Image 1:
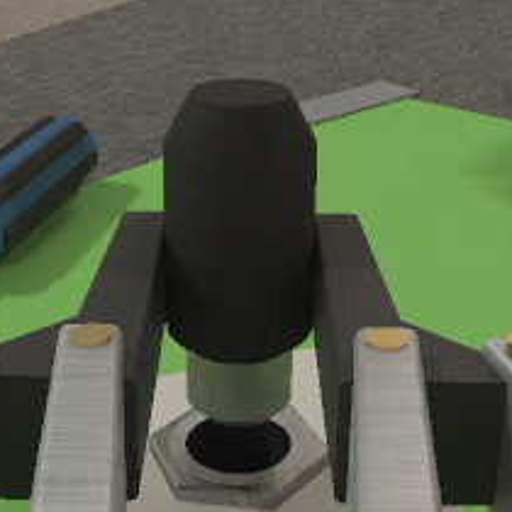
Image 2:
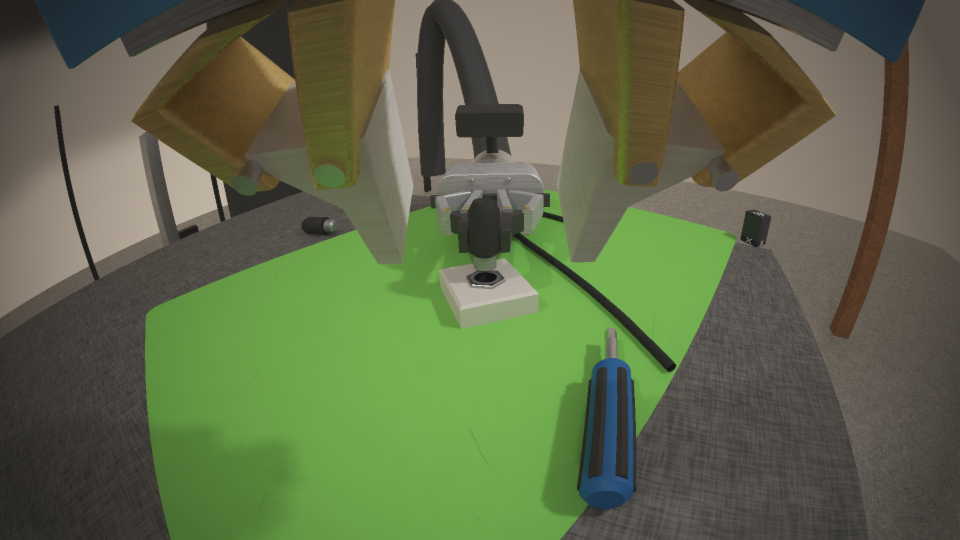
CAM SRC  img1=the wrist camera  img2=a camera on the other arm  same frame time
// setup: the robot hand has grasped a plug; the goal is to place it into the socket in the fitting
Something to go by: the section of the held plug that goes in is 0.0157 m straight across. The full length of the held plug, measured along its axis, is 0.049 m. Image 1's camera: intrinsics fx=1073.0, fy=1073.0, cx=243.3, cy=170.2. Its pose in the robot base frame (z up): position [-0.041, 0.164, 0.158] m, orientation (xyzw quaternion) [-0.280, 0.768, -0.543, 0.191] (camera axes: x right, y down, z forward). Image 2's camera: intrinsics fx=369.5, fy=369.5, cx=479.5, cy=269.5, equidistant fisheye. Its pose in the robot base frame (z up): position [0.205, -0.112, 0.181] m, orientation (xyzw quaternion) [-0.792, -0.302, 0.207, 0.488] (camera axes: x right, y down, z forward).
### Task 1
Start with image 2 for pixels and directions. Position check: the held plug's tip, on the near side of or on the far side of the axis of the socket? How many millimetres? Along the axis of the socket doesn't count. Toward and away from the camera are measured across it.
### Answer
0.0 mm

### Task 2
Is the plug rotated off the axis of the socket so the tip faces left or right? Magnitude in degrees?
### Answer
Left, 0.3 degrees
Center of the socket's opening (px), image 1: [238, 442]
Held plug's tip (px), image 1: [239, 406]
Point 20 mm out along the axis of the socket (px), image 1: [239, 325]
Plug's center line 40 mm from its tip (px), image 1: [240, 154]
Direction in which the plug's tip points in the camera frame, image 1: [0.00, 0.94, 0.34]
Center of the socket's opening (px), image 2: [485, 277]
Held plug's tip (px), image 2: [485, 269]
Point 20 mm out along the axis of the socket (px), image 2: [484, 250]
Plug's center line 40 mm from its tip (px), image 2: [483, 213]
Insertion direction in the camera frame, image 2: [0.03, 0.90, 0.44]
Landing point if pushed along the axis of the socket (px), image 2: [485, 277]
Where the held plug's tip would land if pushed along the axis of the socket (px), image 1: [238, 442]
